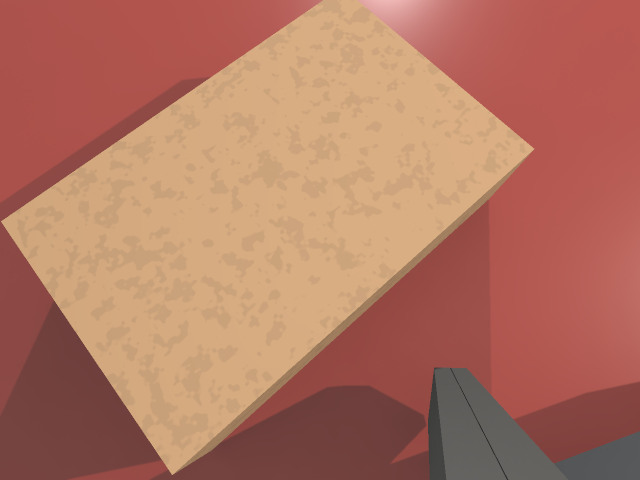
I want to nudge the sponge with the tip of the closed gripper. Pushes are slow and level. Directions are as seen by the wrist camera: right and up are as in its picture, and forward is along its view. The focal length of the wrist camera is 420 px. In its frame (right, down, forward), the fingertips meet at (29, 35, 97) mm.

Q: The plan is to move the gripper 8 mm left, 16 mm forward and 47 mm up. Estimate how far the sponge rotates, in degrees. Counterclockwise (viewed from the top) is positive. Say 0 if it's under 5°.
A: 21
